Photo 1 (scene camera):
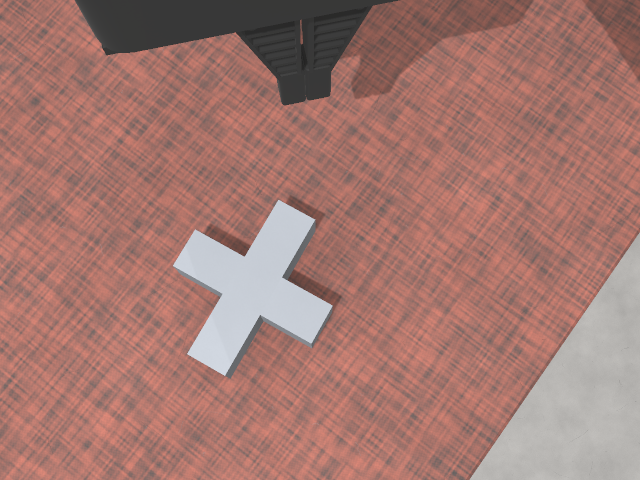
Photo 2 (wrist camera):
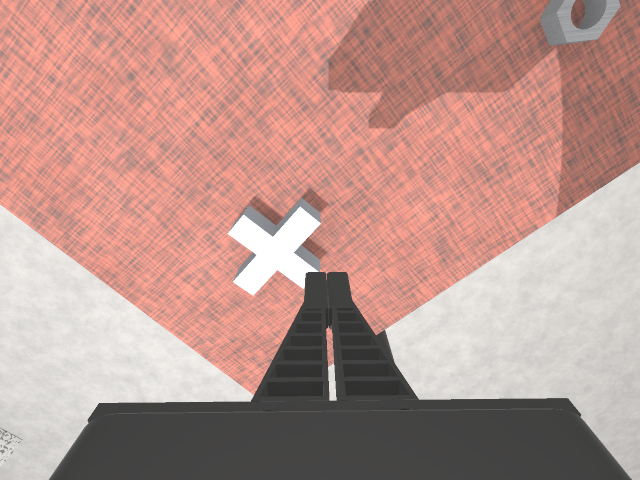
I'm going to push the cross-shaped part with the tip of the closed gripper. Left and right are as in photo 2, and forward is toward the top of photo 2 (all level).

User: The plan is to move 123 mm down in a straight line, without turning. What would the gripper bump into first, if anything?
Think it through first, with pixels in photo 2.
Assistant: Path of the gripper's tip: (326, 281) to (322, 203)
Height above the table: 160 mm to 37 mm
Nothing is in the way.
Answer: Nothing
